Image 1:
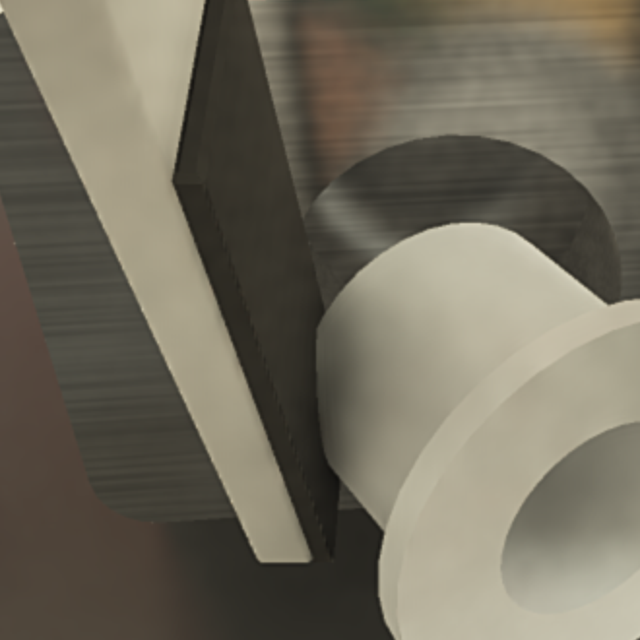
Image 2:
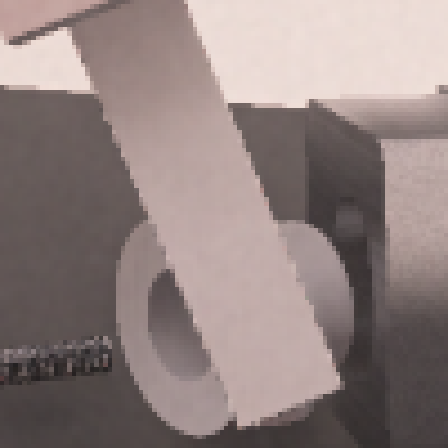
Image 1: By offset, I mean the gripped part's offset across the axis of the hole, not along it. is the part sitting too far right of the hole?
no
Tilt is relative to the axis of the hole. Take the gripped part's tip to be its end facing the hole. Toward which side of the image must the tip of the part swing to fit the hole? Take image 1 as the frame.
Right
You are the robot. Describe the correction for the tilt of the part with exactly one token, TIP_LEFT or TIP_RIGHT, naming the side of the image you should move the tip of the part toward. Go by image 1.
TIP_RIGHT
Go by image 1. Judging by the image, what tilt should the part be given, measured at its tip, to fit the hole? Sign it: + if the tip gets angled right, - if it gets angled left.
28°
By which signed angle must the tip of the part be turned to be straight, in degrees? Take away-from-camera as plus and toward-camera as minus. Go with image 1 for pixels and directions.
+3°
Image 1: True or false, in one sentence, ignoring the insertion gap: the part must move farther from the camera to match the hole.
False, it must not move farther from the camera.
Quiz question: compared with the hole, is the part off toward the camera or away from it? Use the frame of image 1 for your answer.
Away from it
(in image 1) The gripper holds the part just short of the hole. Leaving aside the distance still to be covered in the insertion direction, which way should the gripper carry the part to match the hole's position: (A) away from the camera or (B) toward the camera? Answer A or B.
B
